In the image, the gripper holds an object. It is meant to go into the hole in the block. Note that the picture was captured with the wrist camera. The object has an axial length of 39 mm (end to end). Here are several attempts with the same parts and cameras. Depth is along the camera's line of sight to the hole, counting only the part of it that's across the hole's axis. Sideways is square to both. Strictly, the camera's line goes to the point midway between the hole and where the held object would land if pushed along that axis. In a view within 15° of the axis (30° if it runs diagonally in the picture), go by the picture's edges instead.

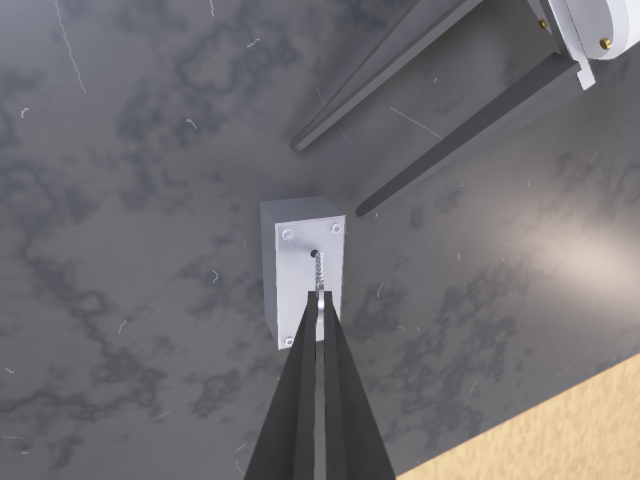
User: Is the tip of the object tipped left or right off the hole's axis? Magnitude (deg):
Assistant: 25° right

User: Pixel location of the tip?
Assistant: x=319, y=254

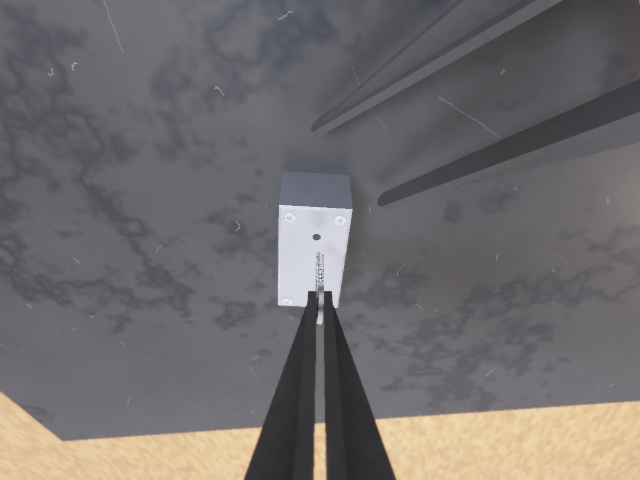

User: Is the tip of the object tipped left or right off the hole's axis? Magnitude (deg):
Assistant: 0°

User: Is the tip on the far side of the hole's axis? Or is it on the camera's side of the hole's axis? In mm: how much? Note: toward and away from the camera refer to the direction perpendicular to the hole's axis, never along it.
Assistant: 1 mm to the far side

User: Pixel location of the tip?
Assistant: x=319, y=254

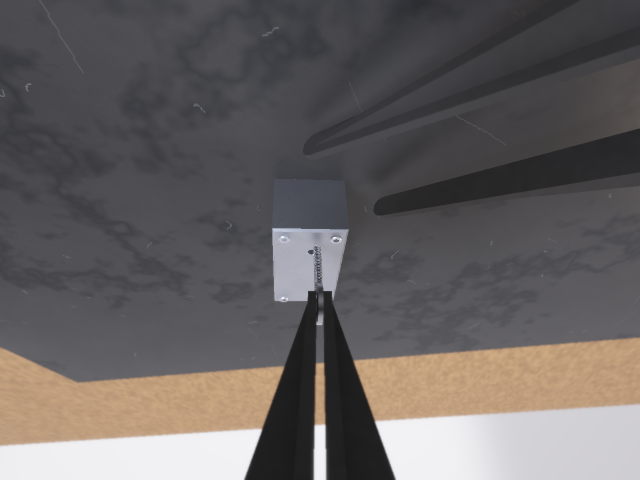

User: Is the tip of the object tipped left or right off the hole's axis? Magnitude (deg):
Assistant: 0°

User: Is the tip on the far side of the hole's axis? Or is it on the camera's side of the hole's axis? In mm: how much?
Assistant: 7 mm to the camera's side

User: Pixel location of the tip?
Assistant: x=317, y=247

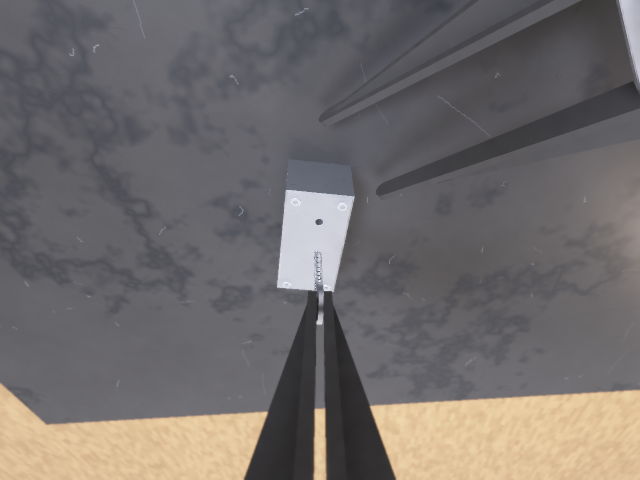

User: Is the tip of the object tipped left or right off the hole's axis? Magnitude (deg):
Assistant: 1° left

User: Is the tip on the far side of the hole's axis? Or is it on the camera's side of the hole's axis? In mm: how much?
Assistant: 2 mm to the camera's side

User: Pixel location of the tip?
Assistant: x=317, y=253

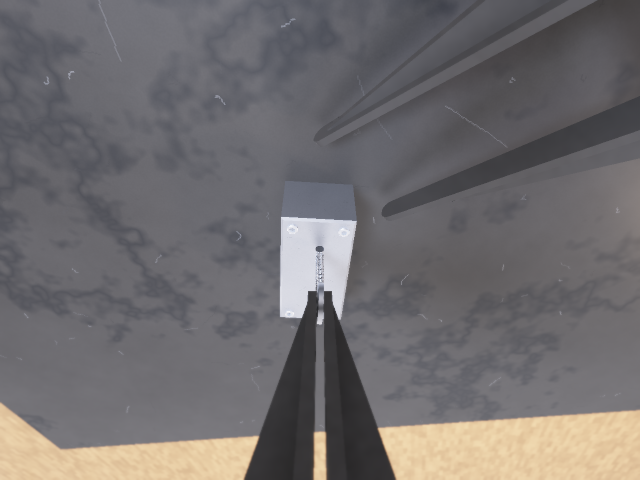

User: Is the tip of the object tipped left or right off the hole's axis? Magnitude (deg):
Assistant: 0°

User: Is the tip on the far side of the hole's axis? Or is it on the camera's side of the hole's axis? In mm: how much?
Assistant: 0 mm

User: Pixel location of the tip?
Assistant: x=319, y=254

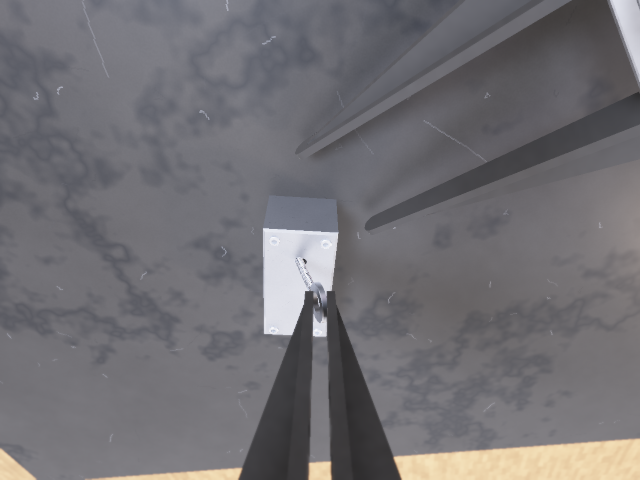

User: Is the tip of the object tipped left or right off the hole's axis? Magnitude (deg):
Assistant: 19° left

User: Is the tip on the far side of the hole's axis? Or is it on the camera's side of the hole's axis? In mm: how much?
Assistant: 2 mm to the camera's side

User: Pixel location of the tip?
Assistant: x=298, y=260

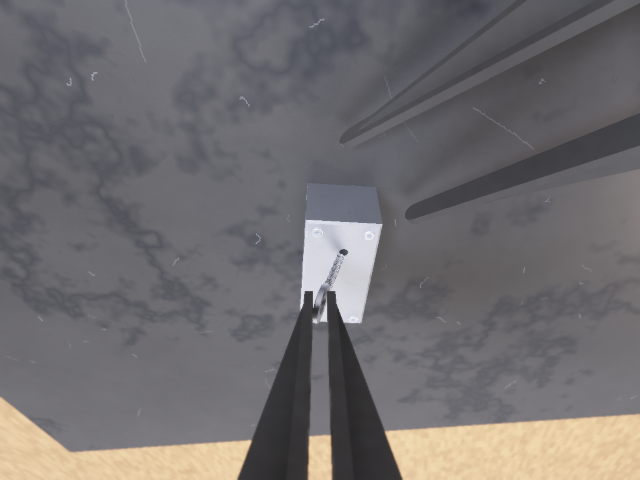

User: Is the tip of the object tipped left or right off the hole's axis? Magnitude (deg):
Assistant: 18° right

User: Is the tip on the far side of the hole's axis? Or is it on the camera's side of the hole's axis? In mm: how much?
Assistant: 1 mm to the far side

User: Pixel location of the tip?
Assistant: x=340, y=256
